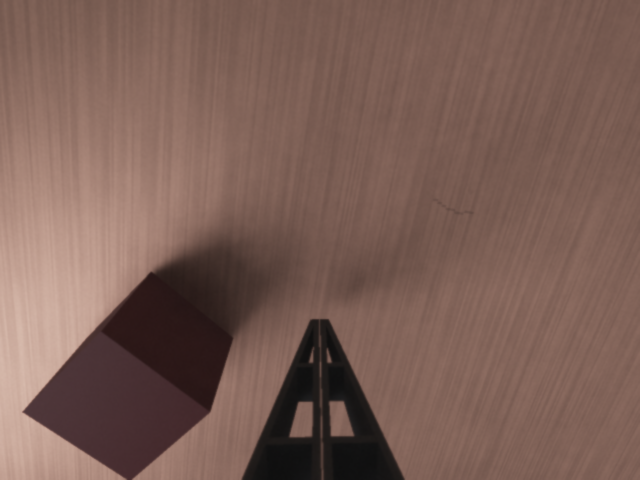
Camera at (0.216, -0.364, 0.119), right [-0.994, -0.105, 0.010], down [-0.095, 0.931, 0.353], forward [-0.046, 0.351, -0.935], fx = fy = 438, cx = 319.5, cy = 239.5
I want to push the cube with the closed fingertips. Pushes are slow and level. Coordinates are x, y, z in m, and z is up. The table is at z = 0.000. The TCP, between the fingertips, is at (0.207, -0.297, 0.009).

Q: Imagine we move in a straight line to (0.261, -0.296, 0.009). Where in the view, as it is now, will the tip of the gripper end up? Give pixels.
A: (130, 312)

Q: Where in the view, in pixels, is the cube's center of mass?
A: (141, 370)

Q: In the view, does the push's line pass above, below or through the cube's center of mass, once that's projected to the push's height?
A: Above it

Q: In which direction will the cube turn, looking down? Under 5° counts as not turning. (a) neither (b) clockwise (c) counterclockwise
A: c

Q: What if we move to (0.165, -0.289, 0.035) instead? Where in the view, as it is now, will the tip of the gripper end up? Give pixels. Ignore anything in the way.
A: (488, 424)

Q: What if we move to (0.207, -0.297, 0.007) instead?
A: (319, 322)

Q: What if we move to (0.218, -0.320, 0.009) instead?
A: (289, 250)

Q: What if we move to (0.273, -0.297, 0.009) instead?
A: (88, 307)

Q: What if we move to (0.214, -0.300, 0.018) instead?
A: (297, 331)

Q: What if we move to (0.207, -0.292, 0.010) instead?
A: (317, 342)
